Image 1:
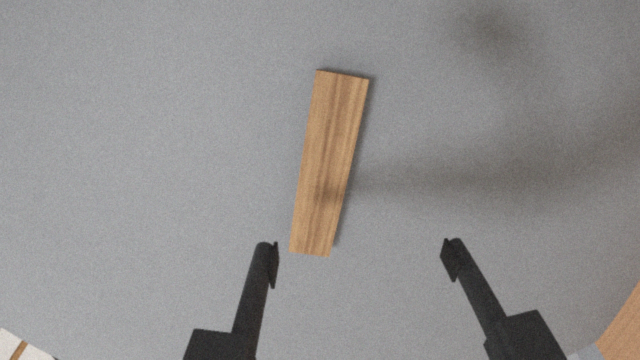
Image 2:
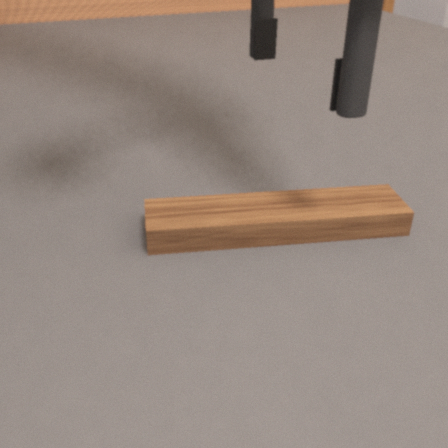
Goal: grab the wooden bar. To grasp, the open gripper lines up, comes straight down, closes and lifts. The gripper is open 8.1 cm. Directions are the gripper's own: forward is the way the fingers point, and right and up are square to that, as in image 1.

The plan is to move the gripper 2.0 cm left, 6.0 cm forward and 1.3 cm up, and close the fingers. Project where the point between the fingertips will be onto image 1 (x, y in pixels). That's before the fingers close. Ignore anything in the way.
(321, 174)

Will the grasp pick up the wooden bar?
Yes.

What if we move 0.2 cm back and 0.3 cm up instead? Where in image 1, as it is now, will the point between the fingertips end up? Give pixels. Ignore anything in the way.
(364, 249)

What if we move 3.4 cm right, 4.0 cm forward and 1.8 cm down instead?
(405, 231)
